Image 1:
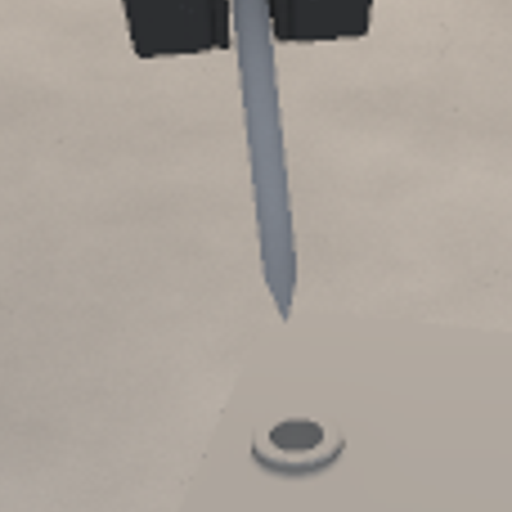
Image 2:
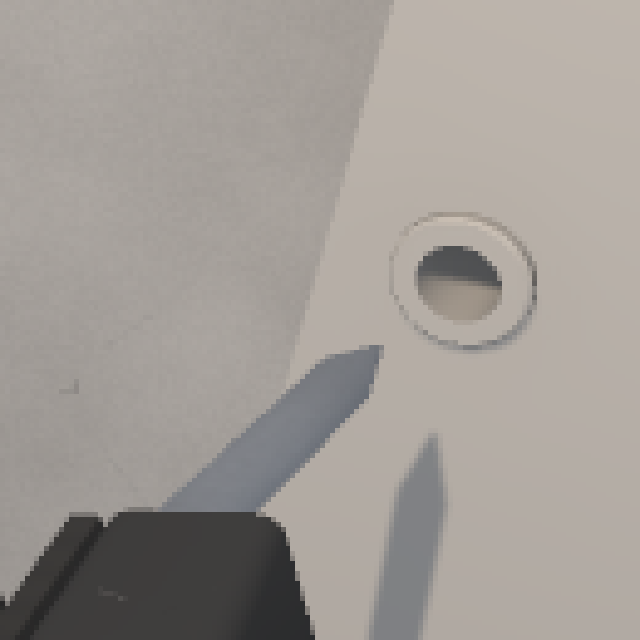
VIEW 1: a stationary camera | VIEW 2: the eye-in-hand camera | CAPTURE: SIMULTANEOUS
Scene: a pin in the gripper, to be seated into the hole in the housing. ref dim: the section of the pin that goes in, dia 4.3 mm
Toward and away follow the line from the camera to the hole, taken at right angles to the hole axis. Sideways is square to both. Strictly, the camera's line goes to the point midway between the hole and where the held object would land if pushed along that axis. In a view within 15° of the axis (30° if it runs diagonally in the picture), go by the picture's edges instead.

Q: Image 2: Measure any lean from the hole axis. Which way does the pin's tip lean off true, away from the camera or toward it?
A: Away

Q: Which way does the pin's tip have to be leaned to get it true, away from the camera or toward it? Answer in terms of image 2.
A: Toward

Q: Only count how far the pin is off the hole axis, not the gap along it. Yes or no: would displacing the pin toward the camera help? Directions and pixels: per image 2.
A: No

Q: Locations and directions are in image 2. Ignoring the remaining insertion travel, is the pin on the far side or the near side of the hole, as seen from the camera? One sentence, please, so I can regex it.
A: It is on the near side.
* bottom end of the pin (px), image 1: (285, 318)
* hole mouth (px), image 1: (296, 435)
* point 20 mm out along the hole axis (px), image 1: (289, 307)
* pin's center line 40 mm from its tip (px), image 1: (251, 19)
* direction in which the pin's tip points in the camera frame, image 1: [0.07, 0.79, 0.61]
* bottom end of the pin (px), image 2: (378, 347)
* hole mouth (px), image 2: (459, 284)
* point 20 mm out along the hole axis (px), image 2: (369, 405)
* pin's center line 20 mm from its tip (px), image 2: (251, 469)
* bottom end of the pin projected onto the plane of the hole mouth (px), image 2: (451, 252)
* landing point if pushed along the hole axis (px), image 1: (291, 422)
